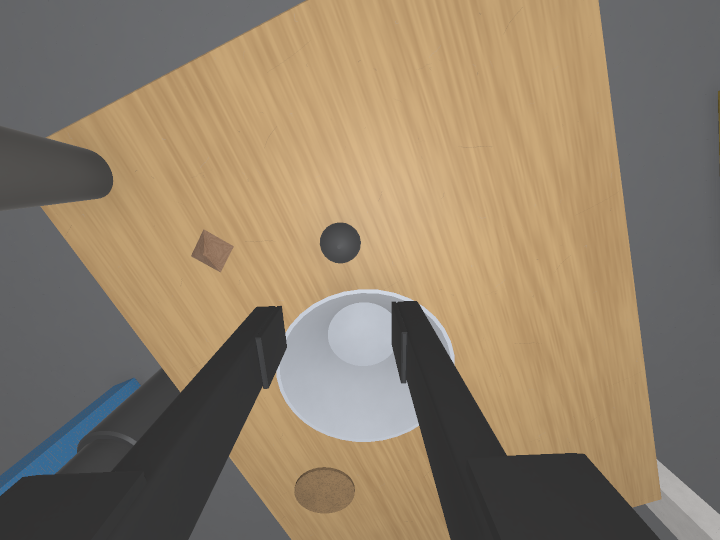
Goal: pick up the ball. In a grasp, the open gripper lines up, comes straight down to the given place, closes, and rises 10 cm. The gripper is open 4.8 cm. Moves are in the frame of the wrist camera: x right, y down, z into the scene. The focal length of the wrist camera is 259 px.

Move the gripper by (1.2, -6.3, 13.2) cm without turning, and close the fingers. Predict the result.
A finger hits the ball on the way in.

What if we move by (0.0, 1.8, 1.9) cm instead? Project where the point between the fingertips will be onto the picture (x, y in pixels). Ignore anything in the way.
(341, 351)

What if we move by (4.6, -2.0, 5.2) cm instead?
(414, 277)
